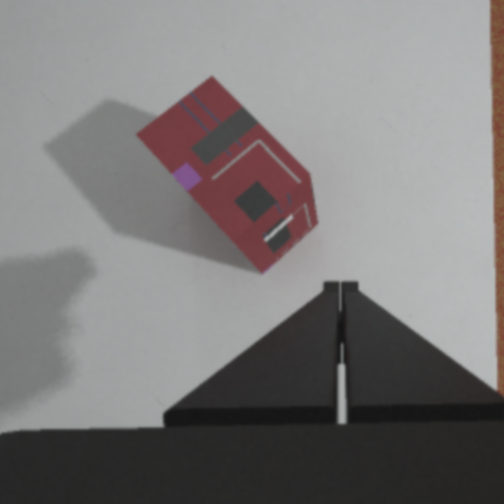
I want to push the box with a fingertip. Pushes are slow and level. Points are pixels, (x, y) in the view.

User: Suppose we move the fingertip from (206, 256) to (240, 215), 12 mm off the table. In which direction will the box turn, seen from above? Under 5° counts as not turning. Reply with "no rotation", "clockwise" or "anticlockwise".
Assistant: no rotation

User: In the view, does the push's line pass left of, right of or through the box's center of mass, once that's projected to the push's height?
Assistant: Through it

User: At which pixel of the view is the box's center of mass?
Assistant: (240, 185)

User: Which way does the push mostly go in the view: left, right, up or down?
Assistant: up
